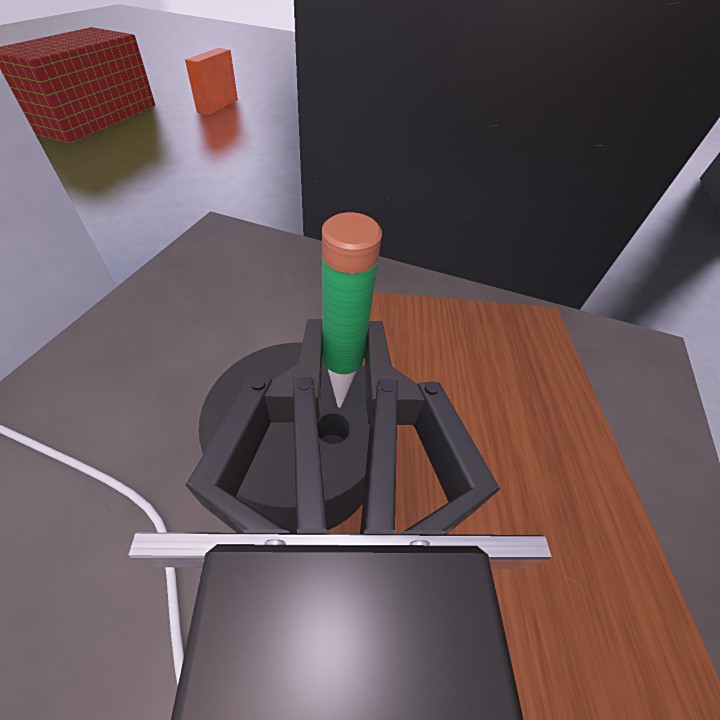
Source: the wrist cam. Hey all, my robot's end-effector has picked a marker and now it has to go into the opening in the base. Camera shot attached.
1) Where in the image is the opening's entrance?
(333, 426)

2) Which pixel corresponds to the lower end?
(339, 405)

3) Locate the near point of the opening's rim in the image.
(332, 442)

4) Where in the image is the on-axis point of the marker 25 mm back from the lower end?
(341, 379)

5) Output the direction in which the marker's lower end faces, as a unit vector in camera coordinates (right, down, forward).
[-0.05, 0.60, 0.80]

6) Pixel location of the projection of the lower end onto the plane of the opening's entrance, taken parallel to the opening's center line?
(338, 422)

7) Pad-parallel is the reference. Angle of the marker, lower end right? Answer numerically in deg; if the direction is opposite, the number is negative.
0

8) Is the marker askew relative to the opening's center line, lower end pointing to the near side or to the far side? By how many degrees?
3 degrees to the far side

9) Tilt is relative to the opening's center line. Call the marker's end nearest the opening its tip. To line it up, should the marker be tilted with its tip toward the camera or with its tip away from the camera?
Tilt it 3° with its tip toward the camera.

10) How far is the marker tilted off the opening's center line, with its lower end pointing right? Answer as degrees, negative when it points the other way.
0

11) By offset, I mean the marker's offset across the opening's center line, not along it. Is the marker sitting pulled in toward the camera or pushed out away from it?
Pushed out away from the camera, 2.7 mm.
